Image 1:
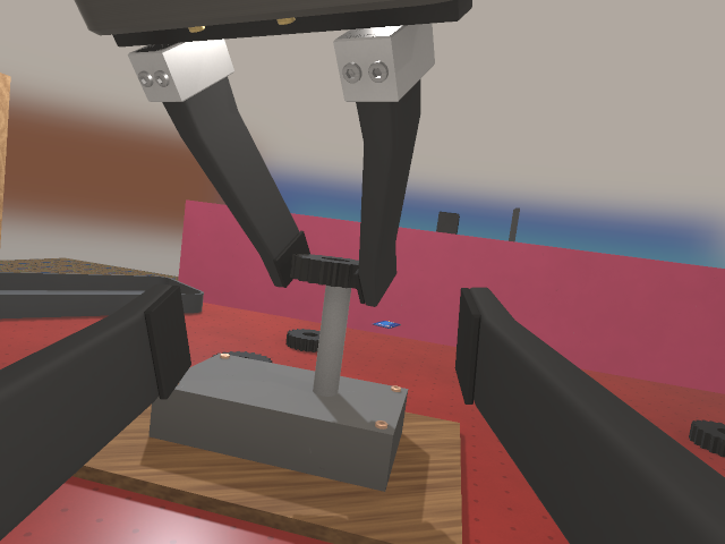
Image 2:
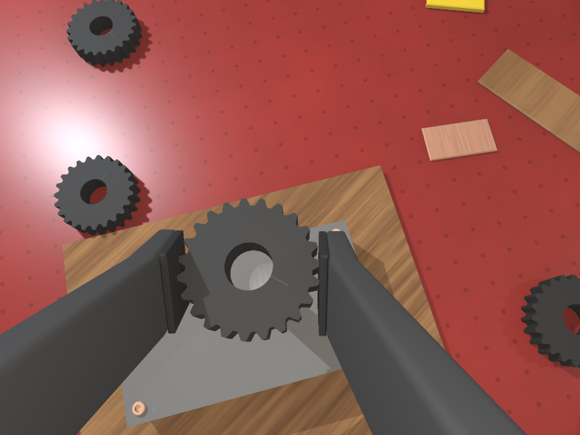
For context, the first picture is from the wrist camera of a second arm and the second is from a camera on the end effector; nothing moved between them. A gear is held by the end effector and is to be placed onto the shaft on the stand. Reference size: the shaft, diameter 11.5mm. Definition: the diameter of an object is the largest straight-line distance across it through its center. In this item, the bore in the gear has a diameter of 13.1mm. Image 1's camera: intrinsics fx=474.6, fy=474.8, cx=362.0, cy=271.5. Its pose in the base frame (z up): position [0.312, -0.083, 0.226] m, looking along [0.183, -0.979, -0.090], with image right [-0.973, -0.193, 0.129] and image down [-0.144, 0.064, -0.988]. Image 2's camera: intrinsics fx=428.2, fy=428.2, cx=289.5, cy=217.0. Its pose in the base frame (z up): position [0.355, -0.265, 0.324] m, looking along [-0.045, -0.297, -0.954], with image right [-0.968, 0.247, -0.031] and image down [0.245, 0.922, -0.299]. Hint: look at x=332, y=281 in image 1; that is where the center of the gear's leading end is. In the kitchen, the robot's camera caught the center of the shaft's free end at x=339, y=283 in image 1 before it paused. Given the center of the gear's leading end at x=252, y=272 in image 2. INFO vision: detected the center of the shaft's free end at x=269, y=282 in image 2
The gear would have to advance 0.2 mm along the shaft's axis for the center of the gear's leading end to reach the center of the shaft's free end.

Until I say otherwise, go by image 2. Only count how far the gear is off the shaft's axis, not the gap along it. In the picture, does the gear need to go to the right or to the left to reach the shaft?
It needs to go to the right.

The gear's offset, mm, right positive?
-5 mm

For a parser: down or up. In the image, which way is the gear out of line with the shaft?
up

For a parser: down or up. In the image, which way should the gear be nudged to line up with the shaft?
down

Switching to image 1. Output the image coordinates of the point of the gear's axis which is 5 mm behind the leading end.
x=334, y=270

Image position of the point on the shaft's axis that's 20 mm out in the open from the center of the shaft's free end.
x=344, y=238

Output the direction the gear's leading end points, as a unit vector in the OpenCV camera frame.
[-0.13, 0.99, 0.09]

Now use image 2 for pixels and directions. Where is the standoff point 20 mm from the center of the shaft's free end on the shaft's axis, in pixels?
x=262, y=269

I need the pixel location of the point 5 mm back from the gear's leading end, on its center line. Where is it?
x=250, y=269

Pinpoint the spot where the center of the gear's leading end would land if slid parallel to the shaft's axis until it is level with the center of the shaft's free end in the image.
x=252, y=272

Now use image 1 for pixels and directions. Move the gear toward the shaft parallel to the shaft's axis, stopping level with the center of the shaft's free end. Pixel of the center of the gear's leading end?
x=332, y=281
